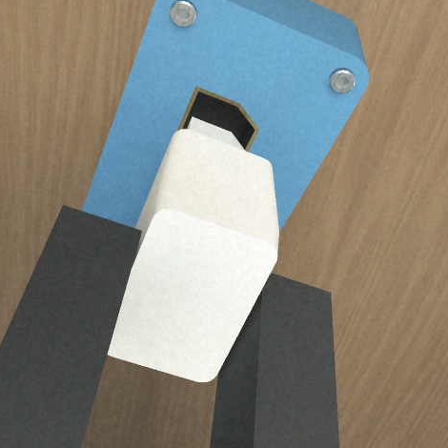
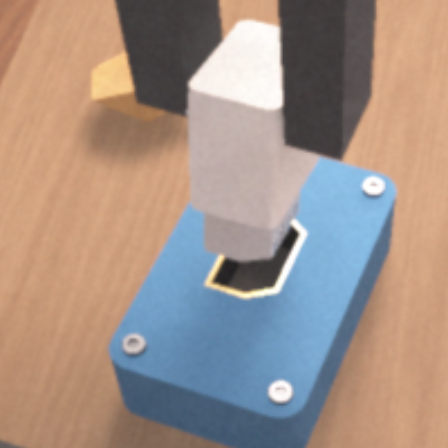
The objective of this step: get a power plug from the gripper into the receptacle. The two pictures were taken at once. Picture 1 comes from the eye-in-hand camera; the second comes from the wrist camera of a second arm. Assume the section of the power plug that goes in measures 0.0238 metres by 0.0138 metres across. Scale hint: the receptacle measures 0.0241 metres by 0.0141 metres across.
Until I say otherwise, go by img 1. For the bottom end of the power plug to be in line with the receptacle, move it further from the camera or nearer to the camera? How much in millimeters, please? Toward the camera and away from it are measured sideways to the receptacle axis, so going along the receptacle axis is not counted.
1 mm nearer
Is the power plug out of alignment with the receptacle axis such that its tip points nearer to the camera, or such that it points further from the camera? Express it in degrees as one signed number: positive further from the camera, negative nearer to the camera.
10.8
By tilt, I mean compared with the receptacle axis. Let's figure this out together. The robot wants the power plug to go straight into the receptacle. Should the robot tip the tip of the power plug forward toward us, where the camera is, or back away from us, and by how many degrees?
Forward toward us, 10.8 degrees.
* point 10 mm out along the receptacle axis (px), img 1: (205, 175)
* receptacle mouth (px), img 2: (259, 251)
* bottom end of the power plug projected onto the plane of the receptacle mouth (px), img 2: (257, 255)
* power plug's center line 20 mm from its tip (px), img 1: (196, 229)
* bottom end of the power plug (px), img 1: (202, 179)
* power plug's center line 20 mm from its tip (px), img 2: (257, 151)
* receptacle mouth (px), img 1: (209, 148)
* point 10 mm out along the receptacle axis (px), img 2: (257, 223)
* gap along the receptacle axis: 10 mm
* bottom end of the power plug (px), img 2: (255, 226)
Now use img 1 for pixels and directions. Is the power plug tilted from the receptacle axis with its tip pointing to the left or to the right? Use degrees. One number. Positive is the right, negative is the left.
-1.2
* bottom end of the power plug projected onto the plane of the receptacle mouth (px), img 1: (207, 151)
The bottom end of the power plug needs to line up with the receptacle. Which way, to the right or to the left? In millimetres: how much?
0 mm
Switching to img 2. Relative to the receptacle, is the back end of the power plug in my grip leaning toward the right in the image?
Yes
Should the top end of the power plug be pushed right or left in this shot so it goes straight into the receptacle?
Left.
